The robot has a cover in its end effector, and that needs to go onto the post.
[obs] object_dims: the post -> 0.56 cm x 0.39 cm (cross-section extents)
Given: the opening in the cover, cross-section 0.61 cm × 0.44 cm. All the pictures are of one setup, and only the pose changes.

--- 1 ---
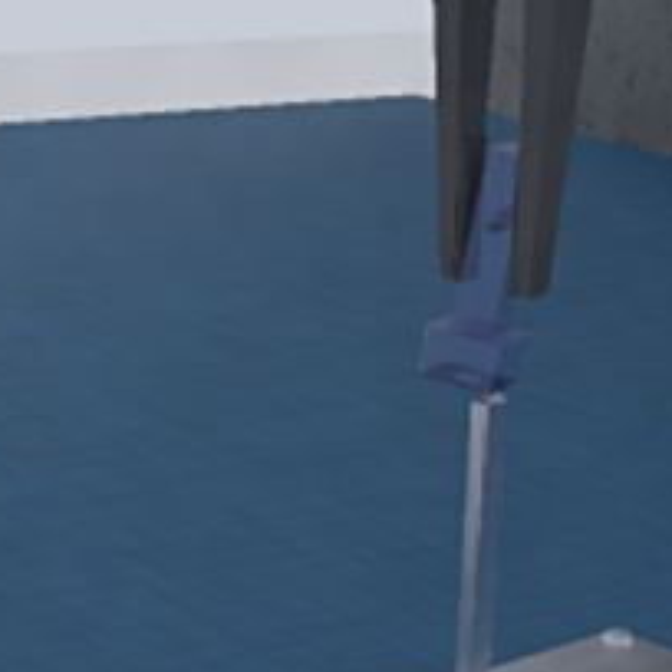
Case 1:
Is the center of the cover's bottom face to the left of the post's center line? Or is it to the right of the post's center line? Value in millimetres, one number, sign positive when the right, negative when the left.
-3.9

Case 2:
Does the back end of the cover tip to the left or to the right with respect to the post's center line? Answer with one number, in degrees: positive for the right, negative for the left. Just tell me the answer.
9

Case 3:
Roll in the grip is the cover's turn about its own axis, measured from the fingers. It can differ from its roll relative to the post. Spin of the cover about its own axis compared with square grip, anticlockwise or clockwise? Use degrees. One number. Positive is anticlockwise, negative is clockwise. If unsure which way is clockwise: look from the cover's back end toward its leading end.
24

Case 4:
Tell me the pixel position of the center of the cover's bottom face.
(468, 377)

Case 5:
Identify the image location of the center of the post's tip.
(489, 395)

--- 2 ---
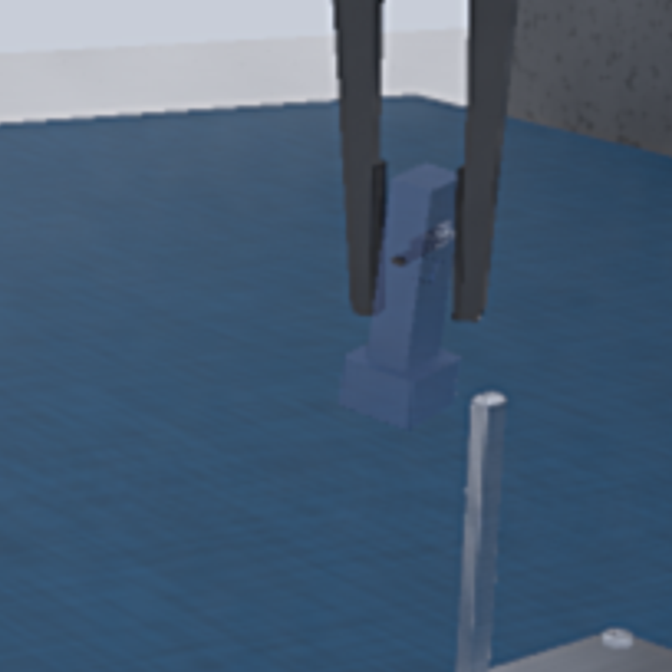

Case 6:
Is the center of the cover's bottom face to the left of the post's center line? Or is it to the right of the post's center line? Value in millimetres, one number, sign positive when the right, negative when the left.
-16.1

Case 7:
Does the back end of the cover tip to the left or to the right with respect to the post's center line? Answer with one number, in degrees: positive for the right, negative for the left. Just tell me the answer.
5

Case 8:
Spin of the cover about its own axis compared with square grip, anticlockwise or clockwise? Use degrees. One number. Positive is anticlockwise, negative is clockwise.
-20

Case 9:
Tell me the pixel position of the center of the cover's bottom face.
(396, 404)

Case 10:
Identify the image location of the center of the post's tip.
(489, 395)

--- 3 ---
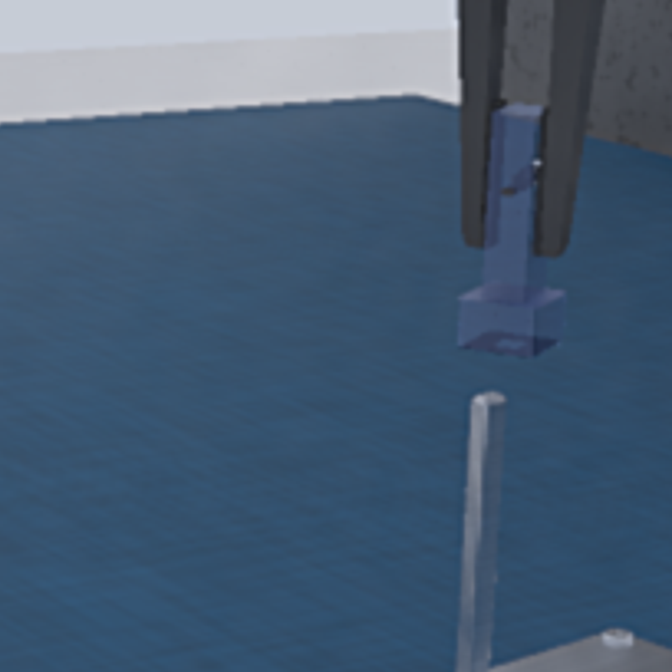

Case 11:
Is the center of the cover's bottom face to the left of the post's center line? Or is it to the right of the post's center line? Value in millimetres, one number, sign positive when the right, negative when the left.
3.1

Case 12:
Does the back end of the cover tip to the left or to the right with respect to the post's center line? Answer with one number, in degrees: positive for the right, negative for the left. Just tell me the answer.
0

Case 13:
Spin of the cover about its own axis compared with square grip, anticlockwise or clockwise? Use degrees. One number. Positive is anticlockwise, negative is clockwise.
0

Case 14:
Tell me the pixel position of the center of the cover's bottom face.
(510, 344)

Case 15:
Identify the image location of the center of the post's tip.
(489, 395)

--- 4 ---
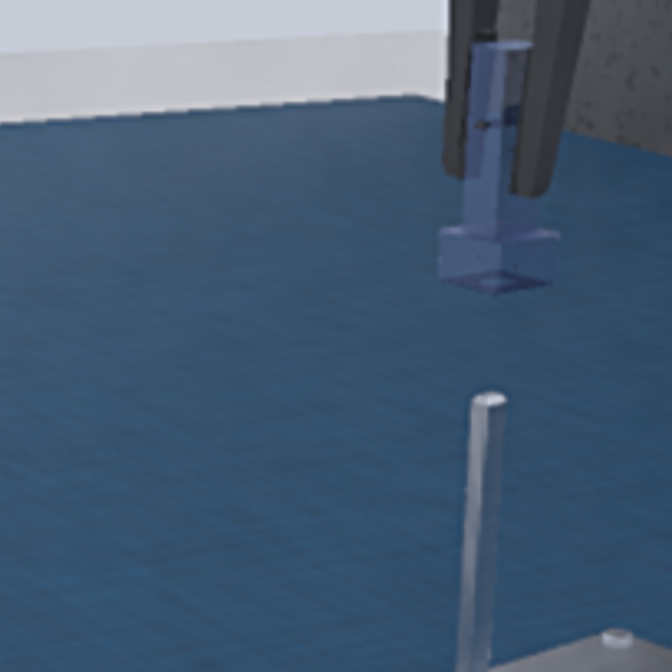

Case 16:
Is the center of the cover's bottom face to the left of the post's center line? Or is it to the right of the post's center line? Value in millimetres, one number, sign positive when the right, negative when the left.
0.1

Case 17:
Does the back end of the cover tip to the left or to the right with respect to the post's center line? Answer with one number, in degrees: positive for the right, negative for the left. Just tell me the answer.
0

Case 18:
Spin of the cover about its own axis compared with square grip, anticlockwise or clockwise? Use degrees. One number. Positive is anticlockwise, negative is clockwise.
-5

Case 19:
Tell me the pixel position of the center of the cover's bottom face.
(497, 281)

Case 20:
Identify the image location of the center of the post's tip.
(489, 395)

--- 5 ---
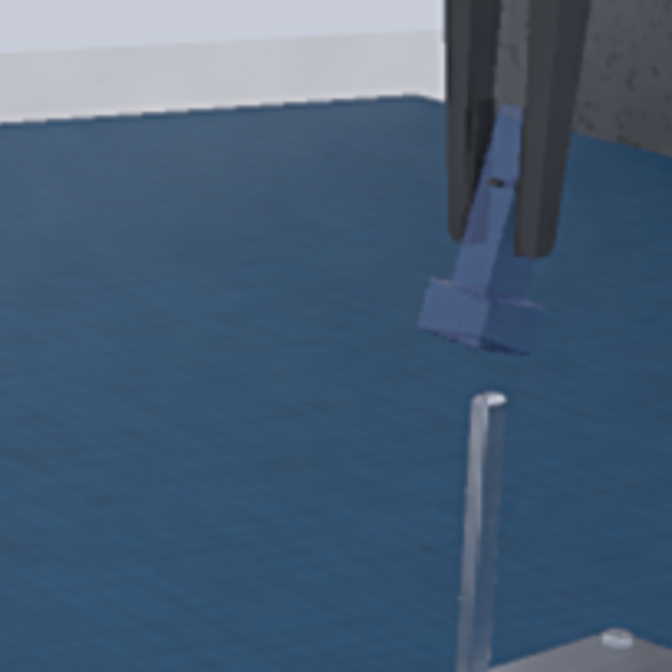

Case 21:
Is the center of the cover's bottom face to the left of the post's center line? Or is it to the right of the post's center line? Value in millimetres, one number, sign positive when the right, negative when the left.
-3.3

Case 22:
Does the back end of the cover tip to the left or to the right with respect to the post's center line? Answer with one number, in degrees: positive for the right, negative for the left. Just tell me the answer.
12

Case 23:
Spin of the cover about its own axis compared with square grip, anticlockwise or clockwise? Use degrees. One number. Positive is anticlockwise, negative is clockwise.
1

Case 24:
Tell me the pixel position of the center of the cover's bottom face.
(473, 341)

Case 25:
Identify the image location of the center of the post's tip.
(489, 395)

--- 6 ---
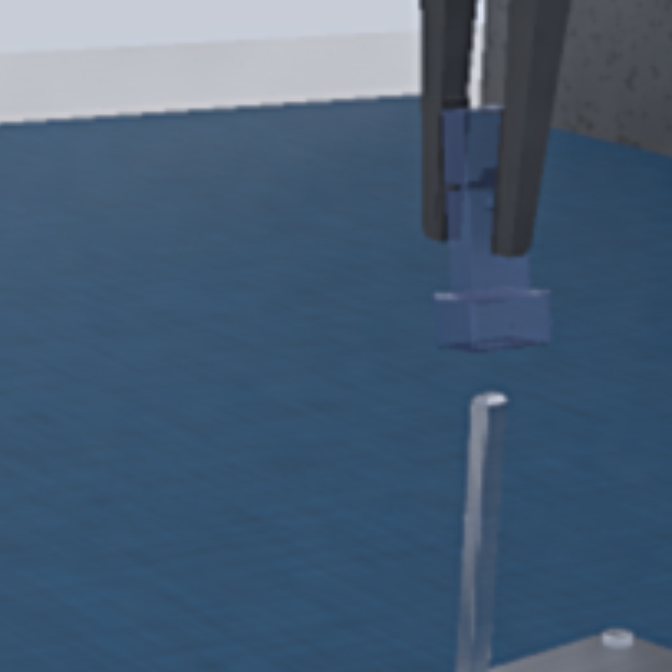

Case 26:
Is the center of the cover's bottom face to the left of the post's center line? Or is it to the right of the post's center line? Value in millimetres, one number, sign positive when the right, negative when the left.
0.1

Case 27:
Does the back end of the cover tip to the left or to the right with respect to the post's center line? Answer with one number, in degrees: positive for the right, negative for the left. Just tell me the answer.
-6

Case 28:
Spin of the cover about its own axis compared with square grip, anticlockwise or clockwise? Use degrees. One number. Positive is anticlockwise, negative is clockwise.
-17

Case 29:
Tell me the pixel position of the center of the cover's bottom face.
(493, 344)

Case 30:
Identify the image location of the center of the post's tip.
(489, 395)

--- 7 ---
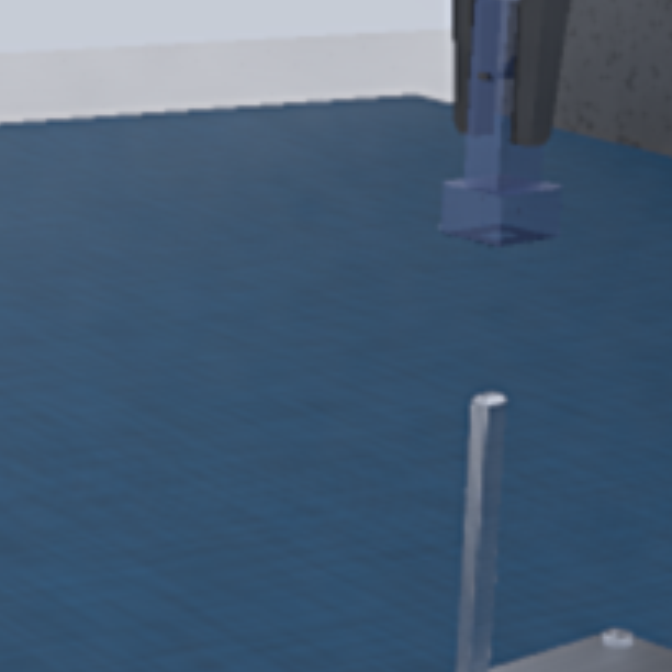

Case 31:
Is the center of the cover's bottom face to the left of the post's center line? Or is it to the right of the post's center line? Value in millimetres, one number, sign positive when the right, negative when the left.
0.0

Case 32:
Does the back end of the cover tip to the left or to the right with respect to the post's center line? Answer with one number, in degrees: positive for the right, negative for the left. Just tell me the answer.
0

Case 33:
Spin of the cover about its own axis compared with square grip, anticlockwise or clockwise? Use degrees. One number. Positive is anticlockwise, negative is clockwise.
0

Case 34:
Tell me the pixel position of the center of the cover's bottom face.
(499, 235)

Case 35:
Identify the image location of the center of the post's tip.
(489, 395)
